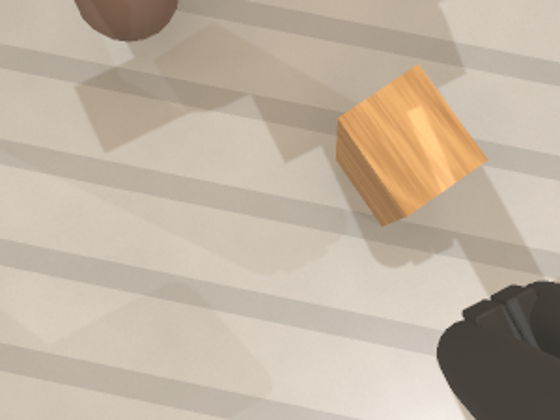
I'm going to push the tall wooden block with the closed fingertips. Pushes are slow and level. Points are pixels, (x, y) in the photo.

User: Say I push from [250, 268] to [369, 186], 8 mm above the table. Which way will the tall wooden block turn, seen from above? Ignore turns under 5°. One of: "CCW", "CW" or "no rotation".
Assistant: no rotation

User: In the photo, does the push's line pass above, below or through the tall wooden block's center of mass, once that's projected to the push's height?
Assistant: Through it

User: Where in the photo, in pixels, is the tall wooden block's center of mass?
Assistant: [397, 159]

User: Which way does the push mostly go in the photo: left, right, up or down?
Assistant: right
